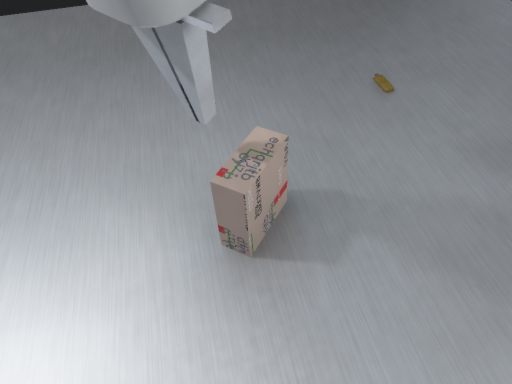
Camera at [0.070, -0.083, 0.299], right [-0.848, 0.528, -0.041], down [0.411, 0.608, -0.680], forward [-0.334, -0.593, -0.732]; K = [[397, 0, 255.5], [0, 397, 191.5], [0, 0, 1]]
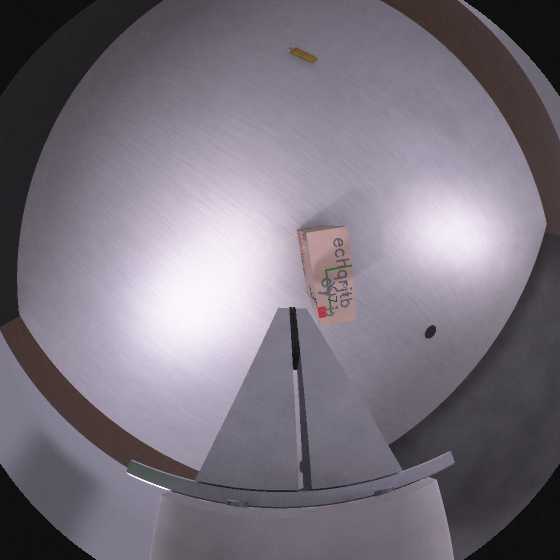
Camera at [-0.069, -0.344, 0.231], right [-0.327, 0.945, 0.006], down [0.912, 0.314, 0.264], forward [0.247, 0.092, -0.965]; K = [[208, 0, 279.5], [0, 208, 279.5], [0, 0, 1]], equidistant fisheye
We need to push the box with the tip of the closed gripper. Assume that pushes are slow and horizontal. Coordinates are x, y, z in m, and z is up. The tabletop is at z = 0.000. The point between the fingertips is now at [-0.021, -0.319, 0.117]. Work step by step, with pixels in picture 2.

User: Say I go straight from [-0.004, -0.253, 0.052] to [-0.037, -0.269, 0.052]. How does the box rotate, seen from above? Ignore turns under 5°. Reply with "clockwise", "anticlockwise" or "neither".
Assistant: Center of mass: [322, 267]
Path: [344, 321] to [343, 286]
Looking along the push, its line passes 0.017 m right of the center of mass.
Pushing on the right turns it counterclockwise.
Answer: anticlockwise
